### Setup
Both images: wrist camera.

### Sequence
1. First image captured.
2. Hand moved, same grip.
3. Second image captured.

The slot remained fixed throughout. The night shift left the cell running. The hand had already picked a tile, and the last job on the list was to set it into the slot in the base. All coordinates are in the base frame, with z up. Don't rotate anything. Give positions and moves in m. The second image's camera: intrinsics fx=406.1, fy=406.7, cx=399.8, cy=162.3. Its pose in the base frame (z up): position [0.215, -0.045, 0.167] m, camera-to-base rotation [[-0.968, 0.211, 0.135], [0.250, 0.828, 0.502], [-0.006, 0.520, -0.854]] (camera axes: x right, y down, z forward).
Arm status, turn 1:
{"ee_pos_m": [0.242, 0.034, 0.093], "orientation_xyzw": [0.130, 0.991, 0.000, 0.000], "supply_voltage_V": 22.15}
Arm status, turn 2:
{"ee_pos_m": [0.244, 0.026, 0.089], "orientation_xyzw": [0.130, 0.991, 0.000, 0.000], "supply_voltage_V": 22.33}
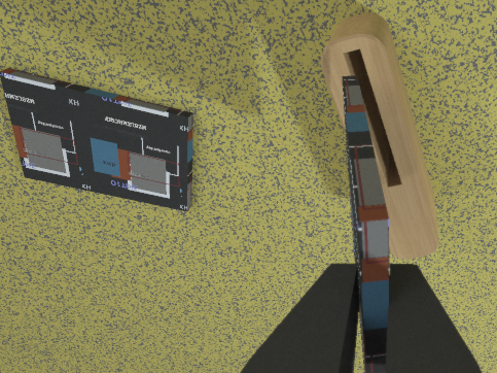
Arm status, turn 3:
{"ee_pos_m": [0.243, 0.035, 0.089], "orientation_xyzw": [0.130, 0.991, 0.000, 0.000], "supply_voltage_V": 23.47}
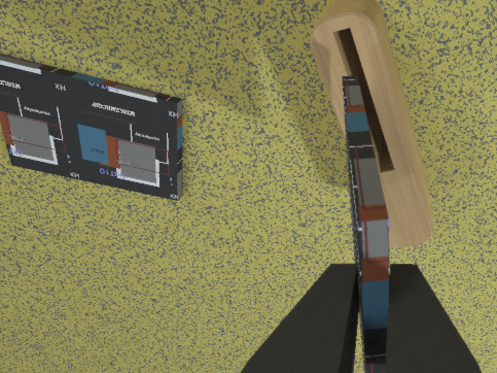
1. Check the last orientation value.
[0.130, 0.991, 0.000, 0.000]
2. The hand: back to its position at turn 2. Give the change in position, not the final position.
[0.001, -0.009, 0.000]
